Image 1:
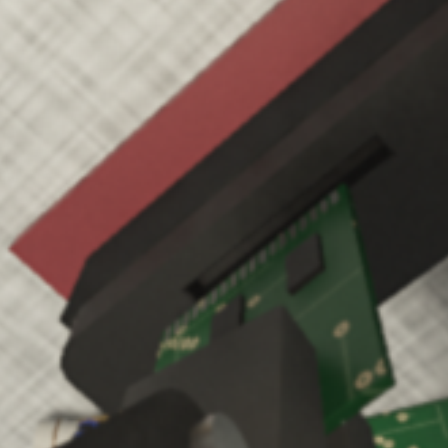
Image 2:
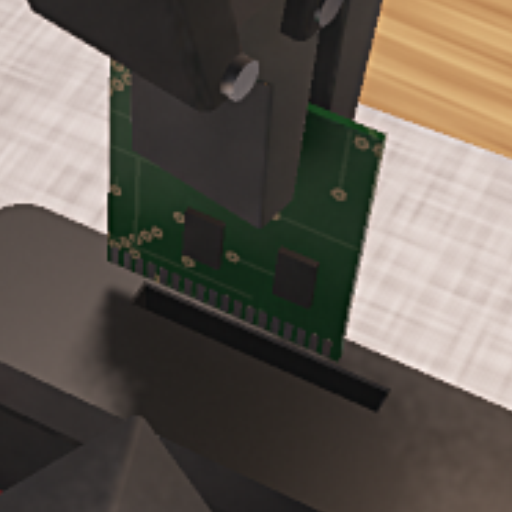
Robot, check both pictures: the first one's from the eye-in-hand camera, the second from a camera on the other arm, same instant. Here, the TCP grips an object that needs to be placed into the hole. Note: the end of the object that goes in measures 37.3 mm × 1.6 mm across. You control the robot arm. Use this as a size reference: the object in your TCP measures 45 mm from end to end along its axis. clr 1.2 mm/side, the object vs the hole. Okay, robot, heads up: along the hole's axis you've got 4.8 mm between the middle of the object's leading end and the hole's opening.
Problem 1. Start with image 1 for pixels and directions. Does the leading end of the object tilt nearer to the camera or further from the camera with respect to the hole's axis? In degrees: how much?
1° further

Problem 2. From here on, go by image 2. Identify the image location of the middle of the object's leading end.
(222, 307)

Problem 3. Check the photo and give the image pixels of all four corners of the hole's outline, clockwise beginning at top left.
(145, 283), (387, 390), (376, 410), (132, 301)

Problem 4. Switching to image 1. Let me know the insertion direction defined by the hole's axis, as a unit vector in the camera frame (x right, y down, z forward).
[0.05, -0.36, 0.93]

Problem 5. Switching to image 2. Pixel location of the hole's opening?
(257, 345)

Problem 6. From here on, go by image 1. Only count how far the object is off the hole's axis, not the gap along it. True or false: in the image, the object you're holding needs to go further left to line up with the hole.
False

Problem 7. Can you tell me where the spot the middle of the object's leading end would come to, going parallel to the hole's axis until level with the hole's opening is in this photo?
(254, 247)

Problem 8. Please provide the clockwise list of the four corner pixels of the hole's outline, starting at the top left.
(184, 290), (376, 136), (393, 155), (201, 306)

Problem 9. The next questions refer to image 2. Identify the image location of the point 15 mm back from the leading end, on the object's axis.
(229, 239)

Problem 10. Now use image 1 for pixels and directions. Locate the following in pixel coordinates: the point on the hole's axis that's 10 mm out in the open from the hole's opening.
(284, 258)

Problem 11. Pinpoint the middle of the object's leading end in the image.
(253, 263)

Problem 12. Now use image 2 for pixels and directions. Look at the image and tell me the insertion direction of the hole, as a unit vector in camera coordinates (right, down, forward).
[-0.04, 0.64, 0.77]

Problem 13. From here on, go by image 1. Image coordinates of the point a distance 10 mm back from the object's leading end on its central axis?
(252, 298)

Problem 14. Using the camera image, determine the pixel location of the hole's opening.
(284, 225)

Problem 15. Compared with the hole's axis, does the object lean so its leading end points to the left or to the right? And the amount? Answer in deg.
1° left

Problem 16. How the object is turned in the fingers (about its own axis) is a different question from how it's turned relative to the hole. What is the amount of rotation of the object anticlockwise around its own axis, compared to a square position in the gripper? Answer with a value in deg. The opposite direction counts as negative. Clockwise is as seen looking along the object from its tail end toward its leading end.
+11

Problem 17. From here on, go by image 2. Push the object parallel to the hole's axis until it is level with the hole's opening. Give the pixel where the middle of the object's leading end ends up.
(221, 327)

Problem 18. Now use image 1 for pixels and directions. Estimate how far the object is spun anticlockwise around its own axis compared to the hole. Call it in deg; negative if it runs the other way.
+1

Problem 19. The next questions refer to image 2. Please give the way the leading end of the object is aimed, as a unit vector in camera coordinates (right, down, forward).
[-0.06, 0.63, 0.78]

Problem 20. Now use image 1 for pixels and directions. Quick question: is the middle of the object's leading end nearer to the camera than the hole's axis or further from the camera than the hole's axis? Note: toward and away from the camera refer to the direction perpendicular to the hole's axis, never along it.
Further

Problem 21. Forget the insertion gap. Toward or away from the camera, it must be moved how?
Toward the camera

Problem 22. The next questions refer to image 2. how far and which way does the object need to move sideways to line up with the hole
5.5 mm right

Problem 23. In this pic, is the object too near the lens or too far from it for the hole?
Too far
